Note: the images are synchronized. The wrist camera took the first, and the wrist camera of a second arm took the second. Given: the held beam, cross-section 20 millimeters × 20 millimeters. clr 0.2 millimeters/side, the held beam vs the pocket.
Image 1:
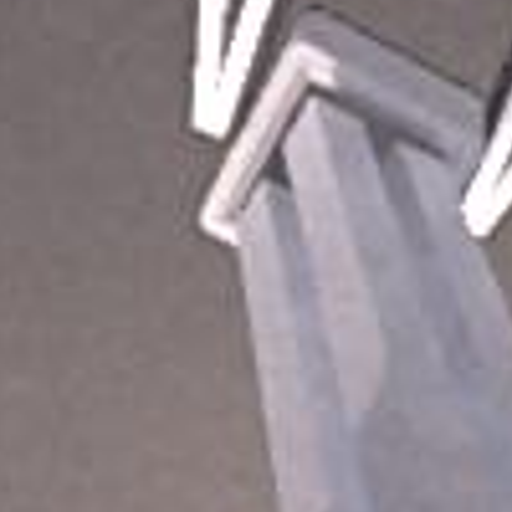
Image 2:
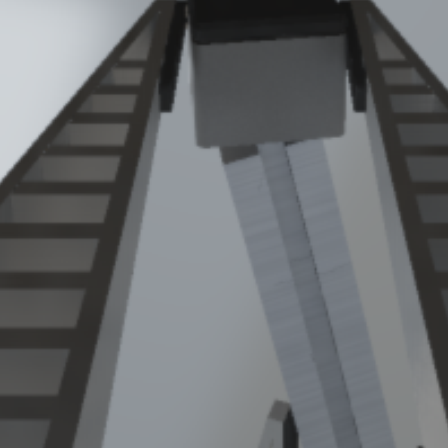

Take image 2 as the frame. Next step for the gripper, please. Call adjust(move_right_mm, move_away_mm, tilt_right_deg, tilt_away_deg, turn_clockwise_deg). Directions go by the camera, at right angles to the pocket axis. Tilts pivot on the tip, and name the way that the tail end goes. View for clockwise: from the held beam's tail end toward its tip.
adjust(-0.2, 0.0, -12, -2, -2)
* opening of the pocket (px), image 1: (341, 184)
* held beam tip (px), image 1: (340, 194)
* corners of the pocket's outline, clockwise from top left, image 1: (308, 81), (446, 155), (373, 283), (237, 212)
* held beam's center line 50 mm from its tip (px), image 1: (394, 380)
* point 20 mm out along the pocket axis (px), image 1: (330, 232)
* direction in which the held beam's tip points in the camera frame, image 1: [-0.16, -0.45, 0.88]
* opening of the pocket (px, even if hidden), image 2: (262, 105)
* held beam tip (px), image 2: (263, 124)
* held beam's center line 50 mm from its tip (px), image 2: (313, 314)
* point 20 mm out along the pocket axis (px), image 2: (264, 190)
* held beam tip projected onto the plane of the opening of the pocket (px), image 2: (263, 105)
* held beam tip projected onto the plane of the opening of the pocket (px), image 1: (342, 184)
